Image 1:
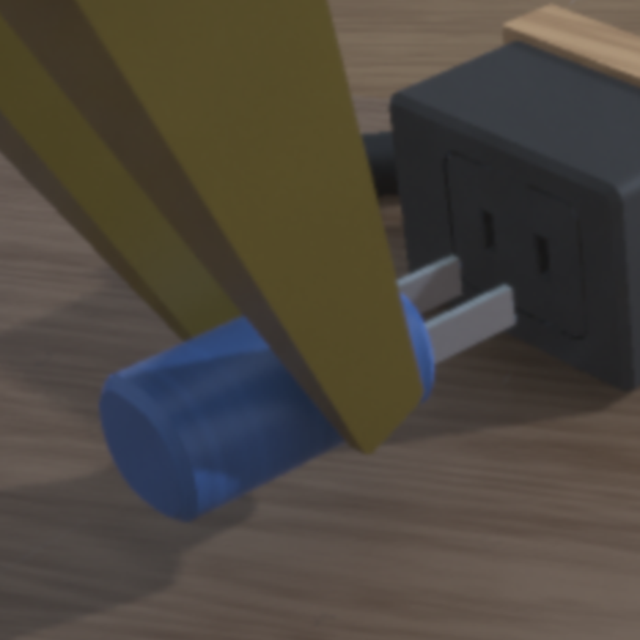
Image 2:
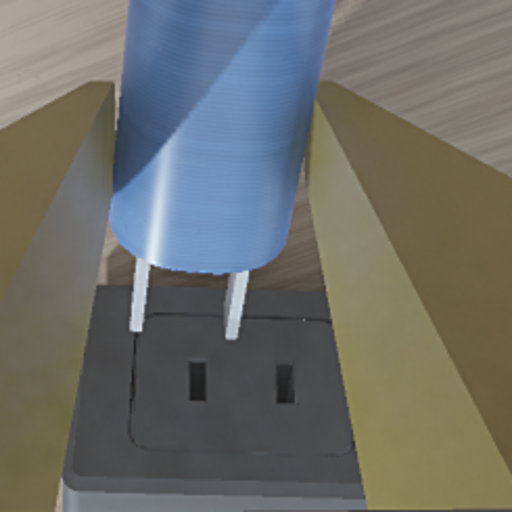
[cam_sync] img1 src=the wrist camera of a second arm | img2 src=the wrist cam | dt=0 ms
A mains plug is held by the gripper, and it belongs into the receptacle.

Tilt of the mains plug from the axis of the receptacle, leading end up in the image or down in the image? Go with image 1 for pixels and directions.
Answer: down
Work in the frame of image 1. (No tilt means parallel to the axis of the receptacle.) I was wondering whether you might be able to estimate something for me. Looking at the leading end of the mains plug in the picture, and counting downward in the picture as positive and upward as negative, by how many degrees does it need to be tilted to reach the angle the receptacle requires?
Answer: -2°
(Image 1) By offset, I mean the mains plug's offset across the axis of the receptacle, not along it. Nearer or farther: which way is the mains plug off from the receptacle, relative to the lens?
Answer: Nearer
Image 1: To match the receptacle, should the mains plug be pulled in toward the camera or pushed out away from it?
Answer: Pushed out
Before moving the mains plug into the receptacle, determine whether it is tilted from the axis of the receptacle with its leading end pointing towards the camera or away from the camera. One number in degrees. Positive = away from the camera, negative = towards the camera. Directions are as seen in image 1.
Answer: -3
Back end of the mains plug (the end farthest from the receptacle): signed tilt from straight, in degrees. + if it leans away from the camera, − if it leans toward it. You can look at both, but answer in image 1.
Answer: 3°
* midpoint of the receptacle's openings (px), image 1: (514, 245)
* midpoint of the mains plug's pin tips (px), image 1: (485, 288)
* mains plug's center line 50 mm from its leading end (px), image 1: (192, 428)
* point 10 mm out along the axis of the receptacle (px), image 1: (466, 270)
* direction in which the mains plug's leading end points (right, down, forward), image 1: [0.68, -0.35, 0.64]
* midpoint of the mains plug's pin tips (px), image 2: (183, 319)
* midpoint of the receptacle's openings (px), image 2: (241, 380)
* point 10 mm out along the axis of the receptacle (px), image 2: (246, 331)
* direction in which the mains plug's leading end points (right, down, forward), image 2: [-0.13, 0.84, 0.53]
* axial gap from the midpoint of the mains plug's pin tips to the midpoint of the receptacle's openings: 14 mm
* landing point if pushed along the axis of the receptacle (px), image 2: (179, 388)
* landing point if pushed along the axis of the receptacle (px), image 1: (552, 252)
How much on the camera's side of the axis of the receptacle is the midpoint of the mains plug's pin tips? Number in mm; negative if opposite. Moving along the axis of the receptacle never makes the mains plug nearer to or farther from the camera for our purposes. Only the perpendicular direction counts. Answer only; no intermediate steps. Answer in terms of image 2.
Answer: 2
